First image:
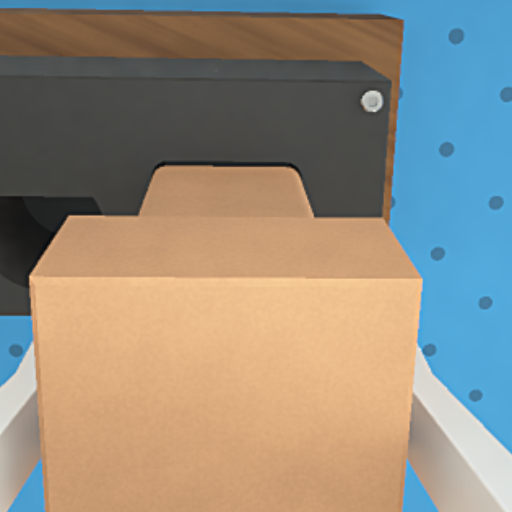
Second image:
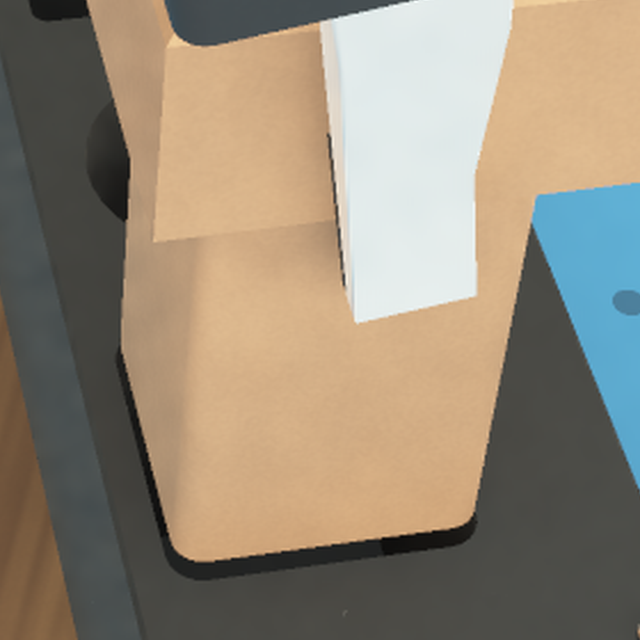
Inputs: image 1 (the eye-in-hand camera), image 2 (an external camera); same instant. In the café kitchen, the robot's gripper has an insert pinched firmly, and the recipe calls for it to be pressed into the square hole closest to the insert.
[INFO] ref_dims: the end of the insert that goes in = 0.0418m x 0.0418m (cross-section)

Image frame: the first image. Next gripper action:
It's lined up and straight, so guide it straight in.
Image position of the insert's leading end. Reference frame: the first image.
(226, 236)
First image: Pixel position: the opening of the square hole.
(226, 233)
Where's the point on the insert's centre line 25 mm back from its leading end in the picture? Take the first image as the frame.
(225, 267)
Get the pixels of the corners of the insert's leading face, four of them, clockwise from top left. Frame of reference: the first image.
(152, 165), (300, 167), (295, 303), (154, 303)
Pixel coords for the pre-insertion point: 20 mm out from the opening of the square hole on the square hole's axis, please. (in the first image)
(225, 256)
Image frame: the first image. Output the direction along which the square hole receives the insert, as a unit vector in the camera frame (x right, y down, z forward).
[-0.02, -0.29, 0.96]
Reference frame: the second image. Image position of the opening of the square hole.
(291, 436)
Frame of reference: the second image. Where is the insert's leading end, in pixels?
(293, 421)
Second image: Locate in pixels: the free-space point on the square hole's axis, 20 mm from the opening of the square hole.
(303, 344)
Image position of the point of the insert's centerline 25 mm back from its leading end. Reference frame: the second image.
(307, 303)
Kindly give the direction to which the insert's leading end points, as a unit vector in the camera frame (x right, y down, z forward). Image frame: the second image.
[0.00, 0.72, 0.69]
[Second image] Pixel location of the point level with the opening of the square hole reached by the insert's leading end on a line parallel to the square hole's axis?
(291, 436)
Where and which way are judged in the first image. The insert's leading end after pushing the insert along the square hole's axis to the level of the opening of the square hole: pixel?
(226, 233)
